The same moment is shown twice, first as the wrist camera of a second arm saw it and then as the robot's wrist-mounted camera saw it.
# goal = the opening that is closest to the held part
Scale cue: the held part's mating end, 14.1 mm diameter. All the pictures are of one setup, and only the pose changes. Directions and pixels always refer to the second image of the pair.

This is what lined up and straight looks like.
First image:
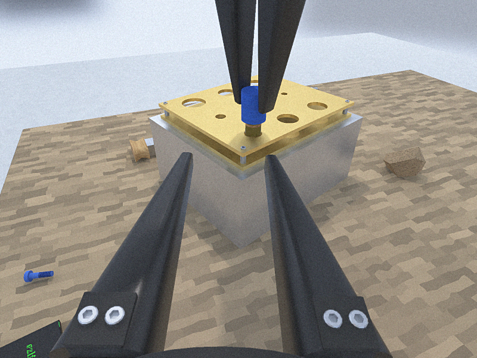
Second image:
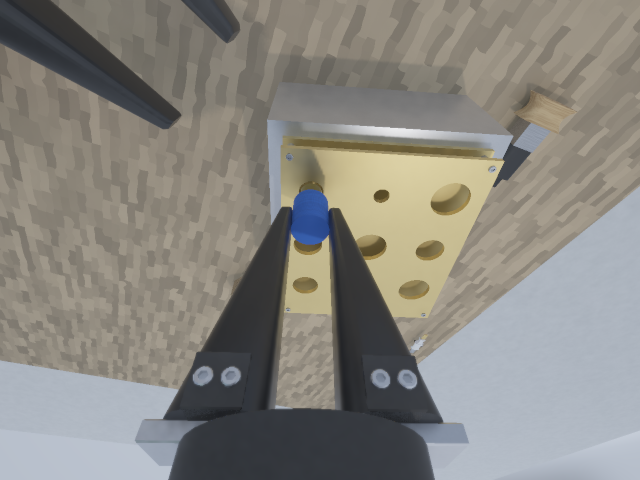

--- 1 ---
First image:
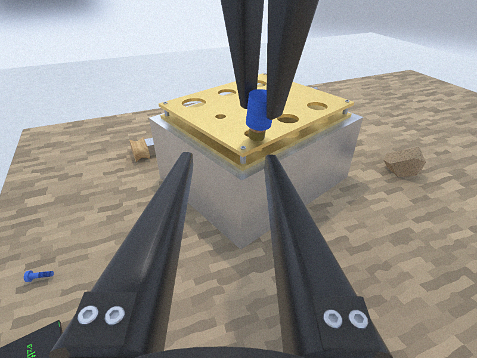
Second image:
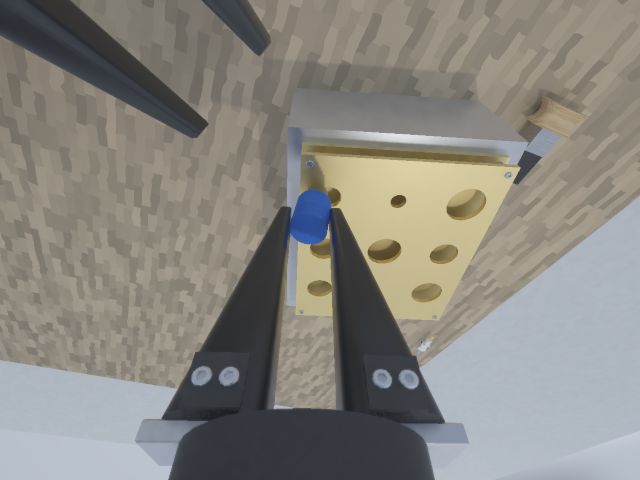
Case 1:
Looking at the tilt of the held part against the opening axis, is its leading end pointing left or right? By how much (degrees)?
right, 7°

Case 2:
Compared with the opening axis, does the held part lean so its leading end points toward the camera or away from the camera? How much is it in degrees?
away, 1°

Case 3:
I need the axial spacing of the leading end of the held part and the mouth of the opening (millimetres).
1 mm
